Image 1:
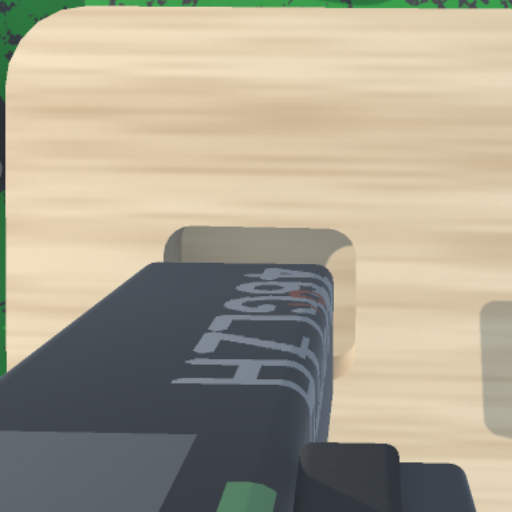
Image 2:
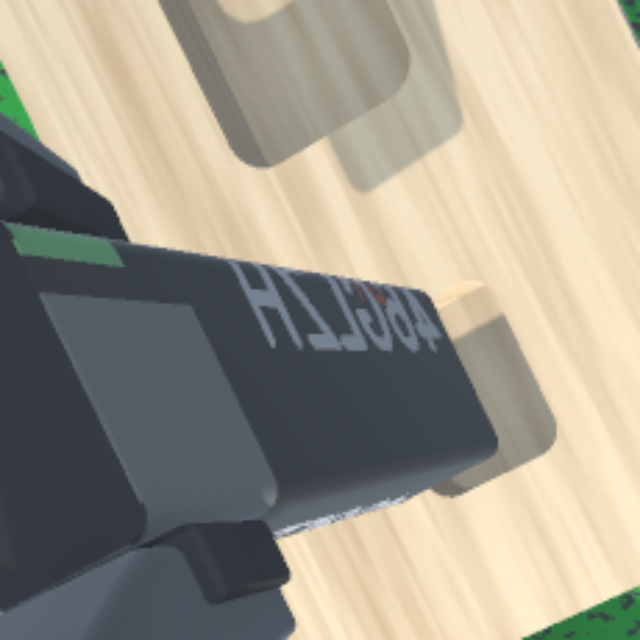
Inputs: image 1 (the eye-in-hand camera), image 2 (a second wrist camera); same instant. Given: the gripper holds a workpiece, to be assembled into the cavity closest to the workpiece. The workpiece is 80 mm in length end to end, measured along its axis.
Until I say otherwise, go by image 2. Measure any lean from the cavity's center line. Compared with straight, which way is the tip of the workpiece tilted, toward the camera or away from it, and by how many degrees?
Toward the camera, 2°

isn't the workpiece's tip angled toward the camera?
yes

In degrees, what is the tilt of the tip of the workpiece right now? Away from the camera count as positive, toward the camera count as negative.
-2°

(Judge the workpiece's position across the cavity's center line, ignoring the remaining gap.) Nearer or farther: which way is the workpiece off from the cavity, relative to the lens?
Farther
